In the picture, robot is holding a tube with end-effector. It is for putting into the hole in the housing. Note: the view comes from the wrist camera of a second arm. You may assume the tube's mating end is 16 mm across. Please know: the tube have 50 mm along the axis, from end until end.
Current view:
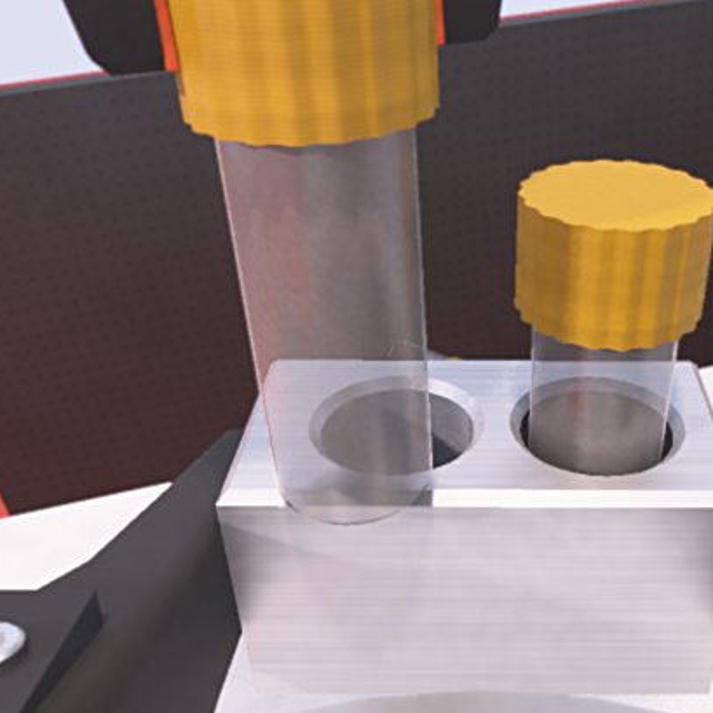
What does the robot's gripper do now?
Shift the tube 5 mm to the right and 14 mm further from the camera. Then push it straight in.
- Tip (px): [355, 479]
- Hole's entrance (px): [397, 421]
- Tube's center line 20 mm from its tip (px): [336, 305]
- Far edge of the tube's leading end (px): [354, 439]
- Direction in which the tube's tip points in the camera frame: [0.01, 0.83, 0.56]
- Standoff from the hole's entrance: 2 mm
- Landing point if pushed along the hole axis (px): [357, 498]
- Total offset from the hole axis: 15 mm
